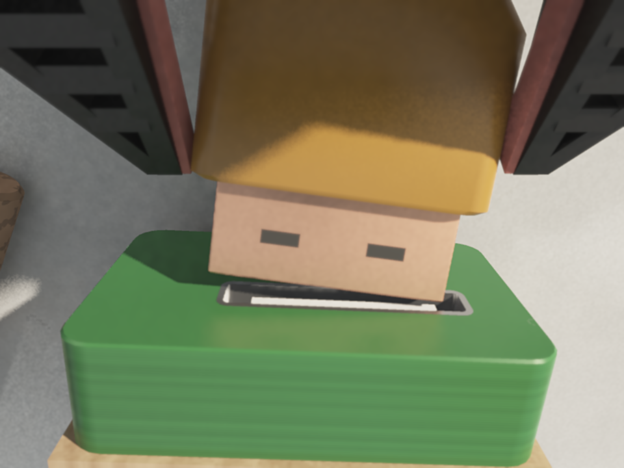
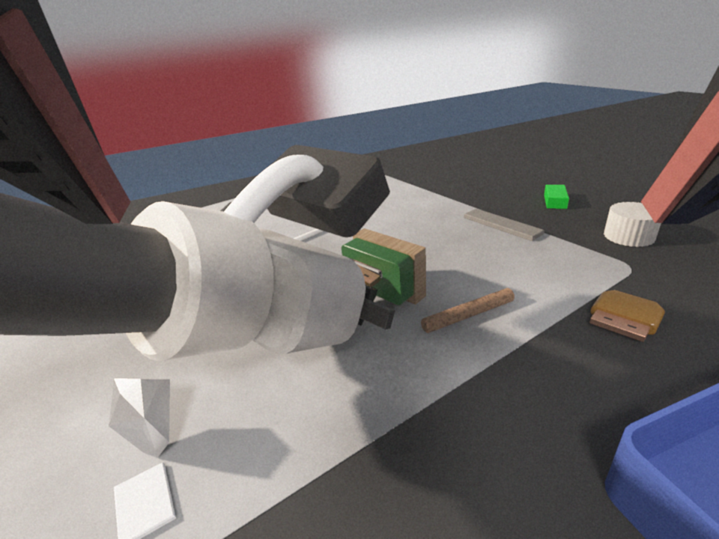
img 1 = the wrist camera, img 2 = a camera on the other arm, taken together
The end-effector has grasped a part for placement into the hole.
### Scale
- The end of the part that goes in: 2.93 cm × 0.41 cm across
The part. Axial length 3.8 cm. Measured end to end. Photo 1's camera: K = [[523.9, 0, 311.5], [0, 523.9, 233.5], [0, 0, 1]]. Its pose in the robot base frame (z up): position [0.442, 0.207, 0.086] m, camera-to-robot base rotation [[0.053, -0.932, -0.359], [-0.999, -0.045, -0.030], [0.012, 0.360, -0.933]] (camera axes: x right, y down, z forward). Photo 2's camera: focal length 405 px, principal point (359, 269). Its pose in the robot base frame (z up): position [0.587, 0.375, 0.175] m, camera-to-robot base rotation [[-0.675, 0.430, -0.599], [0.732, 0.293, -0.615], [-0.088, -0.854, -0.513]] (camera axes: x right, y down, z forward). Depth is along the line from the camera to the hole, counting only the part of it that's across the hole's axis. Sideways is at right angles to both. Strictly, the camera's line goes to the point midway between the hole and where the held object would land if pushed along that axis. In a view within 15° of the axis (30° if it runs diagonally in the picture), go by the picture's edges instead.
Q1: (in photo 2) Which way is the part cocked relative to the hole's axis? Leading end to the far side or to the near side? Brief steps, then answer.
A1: Leading end at (366, 270)
10 mm back along its center line: (356, 278)
If it were straight, that would be at (356, 276)
The difference has a component of 1.3 px to the far side
At about 0.84 px/mm, that's 1.3 / 0.84 = 1.5 mm
Its back end leans asin(1.5 / 10) = 9° that way, so its leading end points to the near side
Answer: Near side

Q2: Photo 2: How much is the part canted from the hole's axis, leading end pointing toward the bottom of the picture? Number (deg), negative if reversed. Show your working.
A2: Leading end at (366, 270)
10 mm back along its center line: (356, 278)
If it were straight, that would be at (356, 276)
The difference has a component of 0.7 px toward the bottom of the picture
At about 1.44 px/mm, that's 0.7 / 1.44 = 0.5 mm
Its back end leans asin(0.5 / 10) = 3° that way, so its leading end points toward the top of the picture
Answer: -3

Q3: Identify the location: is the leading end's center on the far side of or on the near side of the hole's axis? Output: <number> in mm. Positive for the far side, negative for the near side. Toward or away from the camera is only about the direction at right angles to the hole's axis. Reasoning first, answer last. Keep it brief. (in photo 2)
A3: Photo 2: leading end at (366, 270), hole at (365, 267)
Photo 1: leading end at (325, 282), hole at (344, 297)
Let g be the gap along the axis, d the offset away from photo 2's camera, and s the offset downward in photo 2
s ≈ 2.1 mm
In photo 2 it looks 0.4 mm out along the axis: 0.79 g + 0.61 d = 0.4
In photo 1 it looks -2.5 mm across the axis (right is positive): 0.69 d - 0.73 s = -2.5
Solving: g = 1.6 mm, d = -1.4 mm
Answer: -1.4

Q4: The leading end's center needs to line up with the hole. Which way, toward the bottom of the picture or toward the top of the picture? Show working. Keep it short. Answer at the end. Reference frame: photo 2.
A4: Leading end at (366, 270), hole at (365, 267)
Gap along the axis ≈ 1.7 mm
Pushed straight in, it lands at (367, 269)
Its miss has a component of 3.0 px toward the bottom of the picture
Scale that way ≈ 1.41 px/mm
Offset = 3.0 / 1.41 = 2.1 mm
Answer: Up

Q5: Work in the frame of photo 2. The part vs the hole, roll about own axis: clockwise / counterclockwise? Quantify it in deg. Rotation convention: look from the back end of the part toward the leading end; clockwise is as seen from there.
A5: 1 degree clockwise

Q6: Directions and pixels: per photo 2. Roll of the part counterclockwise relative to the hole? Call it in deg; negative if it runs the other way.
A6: -1

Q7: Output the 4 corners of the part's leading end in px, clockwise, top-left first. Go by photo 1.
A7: (213, 263), (434, 292), (443, 303), (207, 272)

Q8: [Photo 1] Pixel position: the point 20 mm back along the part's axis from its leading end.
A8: (350, 123)

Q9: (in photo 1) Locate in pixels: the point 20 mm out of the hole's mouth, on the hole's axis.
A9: (357, 140)

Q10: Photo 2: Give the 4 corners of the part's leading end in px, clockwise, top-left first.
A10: (352, 261), (380, 275), (381, 280), (353, 265)

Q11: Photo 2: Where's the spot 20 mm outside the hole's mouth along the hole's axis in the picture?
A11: (345, 280)

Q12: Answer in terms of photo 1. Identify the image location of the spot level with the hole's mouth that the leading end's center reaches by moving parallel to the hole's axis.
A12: (325, 294)

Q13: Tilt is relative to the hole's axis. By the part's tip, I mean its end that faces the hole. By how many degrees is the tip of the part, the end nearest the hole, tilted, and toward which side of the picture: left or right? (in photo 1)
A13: 4° to the left

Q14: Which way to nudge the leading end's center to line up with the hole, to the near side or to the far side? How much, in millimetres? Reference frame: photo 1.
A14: 0.5 mm to the near side

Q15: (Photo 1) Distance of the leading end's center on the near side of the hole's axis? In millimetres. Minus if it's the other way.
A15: -0.5
